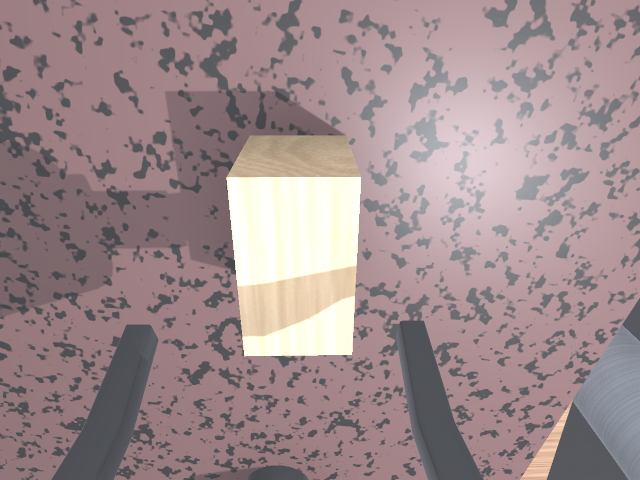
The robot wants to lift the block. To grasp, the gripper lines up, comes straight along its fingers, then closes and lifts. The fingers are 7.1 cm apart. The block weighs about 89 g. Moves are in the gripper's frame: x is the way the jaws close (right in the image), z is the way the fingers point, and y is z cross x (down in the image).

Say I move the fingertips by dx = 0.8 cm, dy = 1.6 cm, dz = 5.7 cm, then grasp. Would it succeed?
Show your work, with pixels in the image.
Open fingertips: (220, 231) and (391, 229)
Their height above the table: 1.6 cm
Way in: clear.
The fingers overlap it by 4.3 cm from their tips.
Width at the pads: 3.9 cm
Once gripped, the pads press on it head-on.
Weight: about 89 g
Center of mass: (298, 239)
The pads can hold that.
Answer: Yes
